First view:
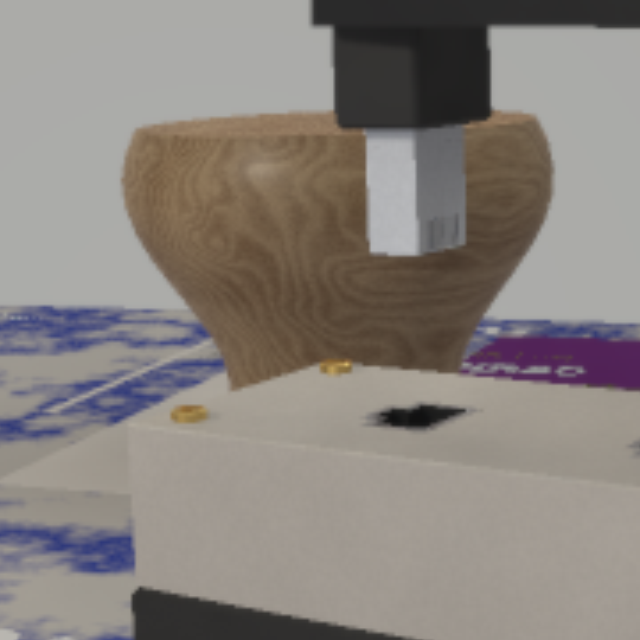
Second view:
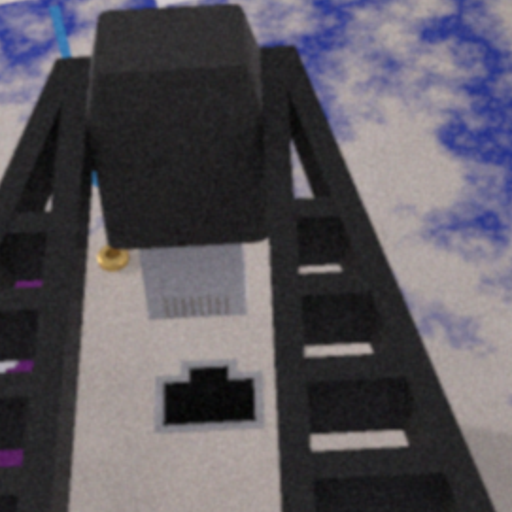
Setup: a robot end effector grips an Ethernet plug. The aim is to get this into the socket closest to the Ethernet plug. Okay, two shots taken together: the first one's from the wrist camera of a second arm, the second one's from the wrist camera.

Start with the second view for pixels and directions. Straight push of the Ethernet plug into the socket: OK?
Yes. It's lined up and straight, so push it straight in.
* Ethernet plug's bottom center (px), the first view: (419, 249)
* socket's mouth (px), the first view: (422, 417)
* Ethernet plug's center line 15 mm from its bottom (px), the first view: (415, 124)
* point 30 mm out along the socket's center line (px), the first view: (415, 171)
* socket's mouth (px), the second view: (209, 401)
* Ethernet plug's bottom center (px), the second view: (198, 297)
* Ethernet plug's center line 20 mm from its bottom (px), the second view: (185, 178)
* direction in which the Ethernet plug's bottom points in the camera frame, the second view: [0.04, 0.74, 0.67]
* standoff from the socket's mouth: 20.5 mm
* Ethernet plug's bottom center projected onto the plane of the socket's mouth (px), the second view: (209, 402)
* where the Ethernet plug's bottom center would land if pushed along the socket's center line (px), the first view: (423, 417)
